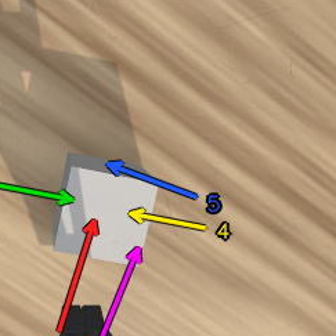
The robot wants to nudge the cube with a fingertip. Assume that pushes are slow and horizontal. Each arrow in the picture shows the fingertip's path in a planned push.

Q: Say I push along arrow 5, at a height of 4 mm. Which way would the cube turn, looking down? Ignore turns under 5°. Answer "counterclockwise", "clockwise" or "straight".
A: counterclockwise
